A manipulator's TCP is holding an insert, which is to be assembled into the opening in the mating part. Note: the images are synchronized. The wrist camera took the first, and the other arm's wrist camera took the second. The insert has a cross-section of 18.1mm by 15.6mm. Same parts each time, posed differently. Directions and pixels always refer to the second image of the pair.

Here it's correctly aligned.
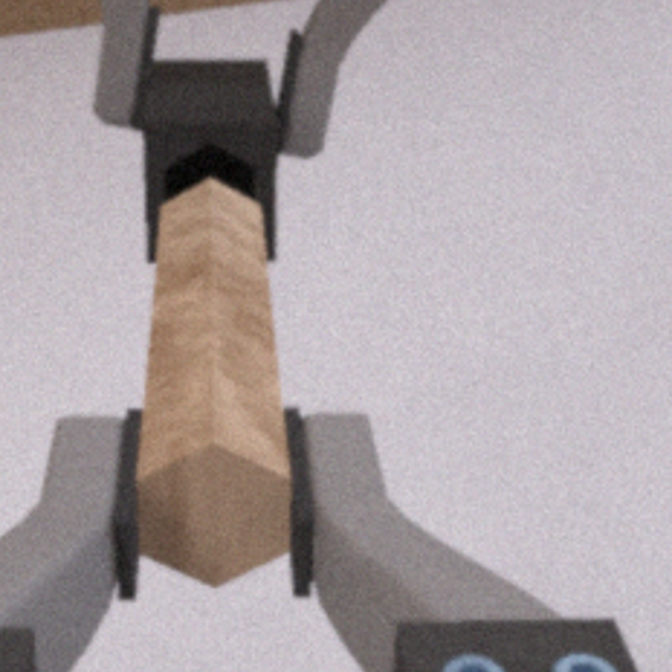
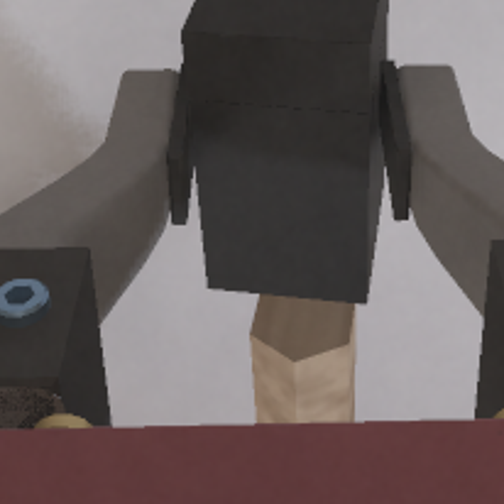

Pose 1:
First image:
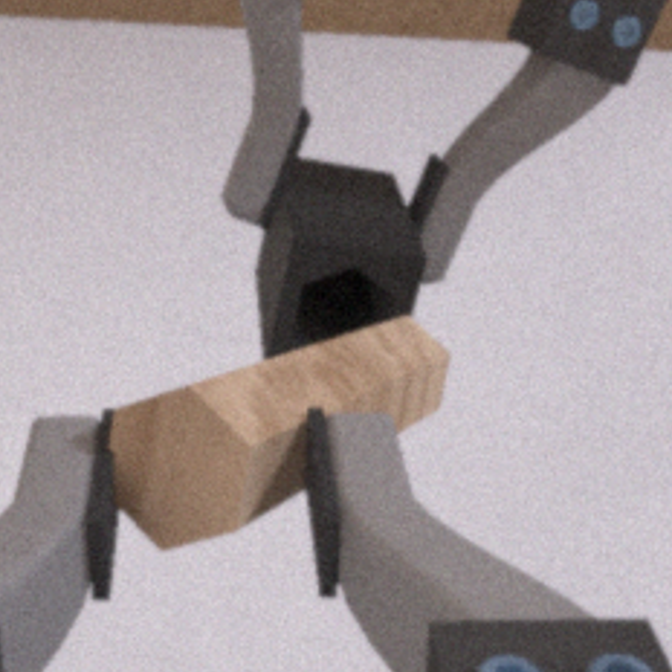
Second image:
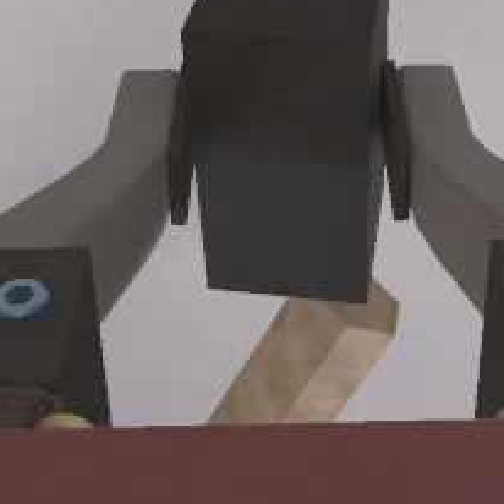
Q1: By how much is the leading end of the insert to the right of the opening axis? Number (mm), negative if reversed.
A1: 8.1
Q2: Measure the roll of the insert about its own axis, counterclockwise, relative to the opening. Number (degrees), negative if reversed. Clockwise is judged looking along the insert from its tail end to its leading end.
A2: 4
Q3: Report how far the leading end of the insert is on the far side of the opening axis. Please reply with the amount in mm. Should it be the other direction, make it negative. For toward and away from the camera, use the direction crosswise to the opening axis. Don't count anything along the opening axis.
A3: 0.6
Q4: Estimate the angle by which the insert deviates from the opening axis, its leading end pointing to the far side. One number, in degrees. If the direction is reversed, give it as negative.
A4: 10
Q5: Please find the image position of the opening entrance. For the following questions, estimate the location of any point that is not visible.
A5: [300, 233]

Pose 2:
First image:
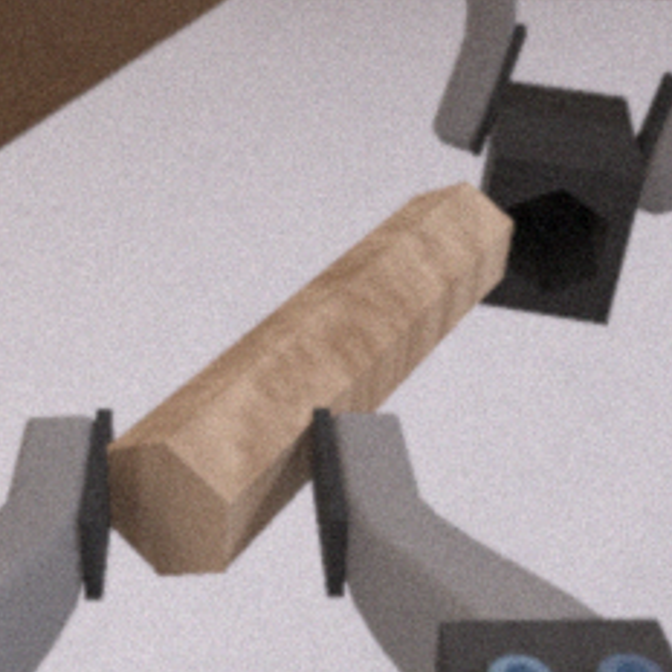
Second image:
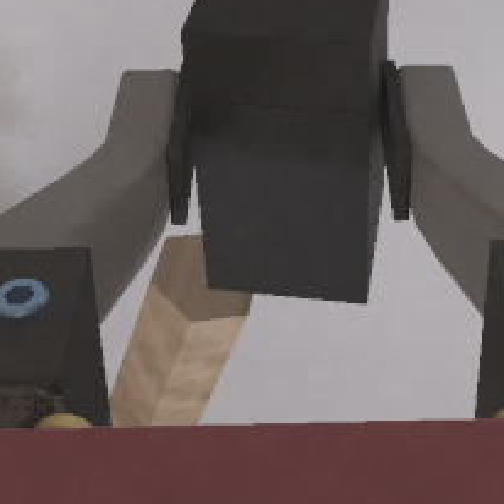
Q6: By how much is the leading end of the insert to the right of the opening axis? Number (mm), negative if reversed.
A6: -14.7
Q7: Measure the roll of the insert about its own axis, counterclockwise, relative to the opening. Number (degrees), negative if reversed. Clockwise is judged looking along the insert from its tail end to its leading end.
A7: 1
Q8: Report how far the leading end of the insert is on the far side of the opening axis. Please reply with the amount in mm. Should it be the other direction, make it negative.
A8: 1.4
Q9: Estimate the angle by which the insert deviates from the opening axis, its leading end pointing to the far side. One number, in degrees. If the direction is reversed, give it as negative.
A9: -8
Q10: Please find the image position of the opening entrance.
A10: [300, 233]

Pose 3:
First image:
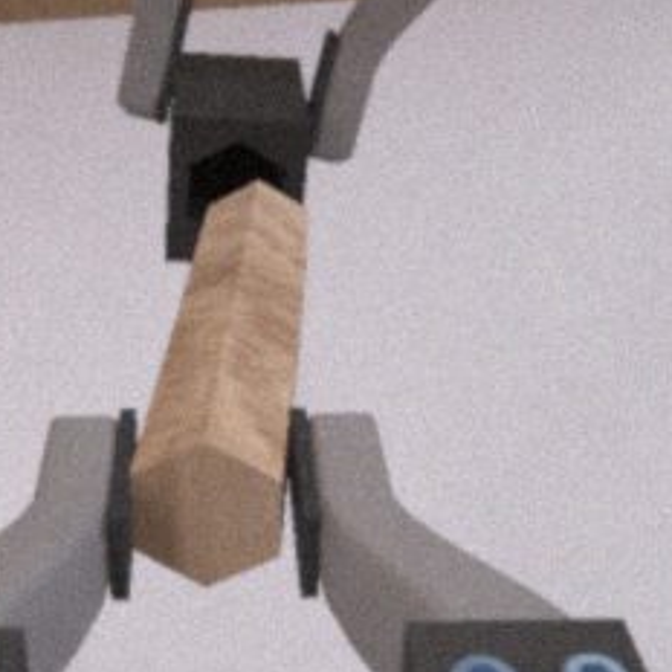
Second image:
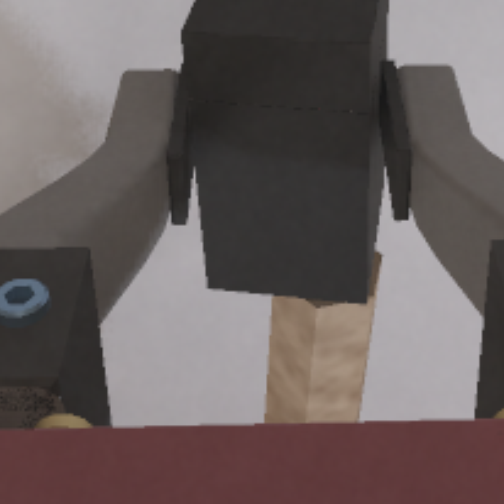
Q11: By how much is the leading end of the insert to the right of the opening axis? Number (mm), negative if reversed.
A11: 4.2
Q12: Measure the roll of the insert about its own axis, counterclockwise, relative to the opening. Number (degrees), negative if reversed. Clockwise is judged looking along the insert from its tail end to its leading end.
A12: 3
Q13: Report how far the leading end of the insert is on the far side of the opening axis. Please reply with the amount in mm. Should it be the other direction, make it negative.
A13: 2.6
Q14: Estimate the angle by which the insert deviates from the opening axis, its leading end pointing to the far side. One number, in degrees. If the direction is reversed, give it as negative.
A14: -1
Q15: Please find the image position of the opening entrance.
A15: [300, 233]

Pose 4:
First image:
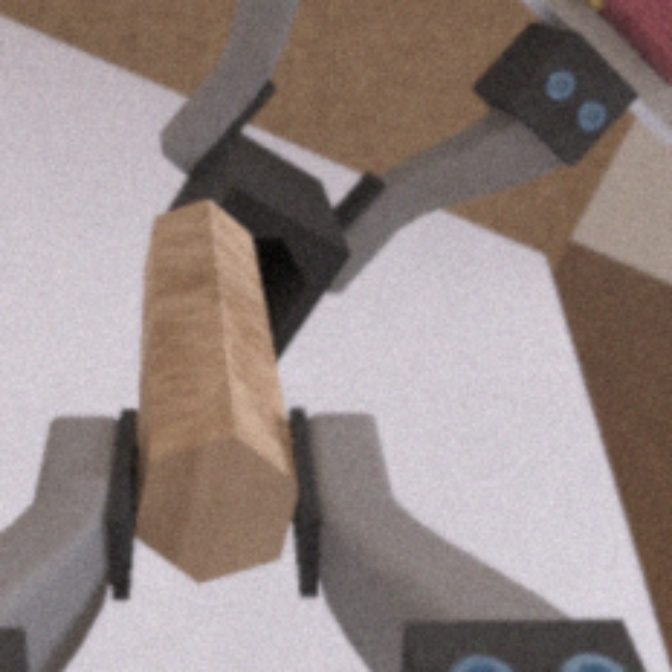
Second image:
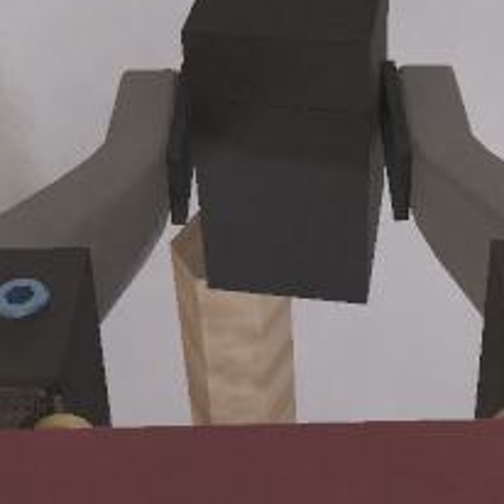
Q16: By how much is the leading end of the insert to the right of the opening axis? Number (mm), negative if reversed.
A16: -10.8
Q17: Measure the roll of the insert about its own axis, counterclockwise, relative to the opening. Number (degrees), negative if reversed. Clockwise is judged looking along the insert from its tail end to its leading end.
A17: 20
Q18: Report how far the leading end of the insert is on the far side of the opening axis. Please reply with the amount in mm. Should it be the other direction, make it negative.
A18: 1.9
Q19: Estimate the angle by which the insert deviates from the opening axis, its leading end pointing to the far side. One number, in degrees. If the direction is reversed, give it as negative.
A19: 0
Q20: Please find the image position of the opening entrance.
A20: [300, 233]
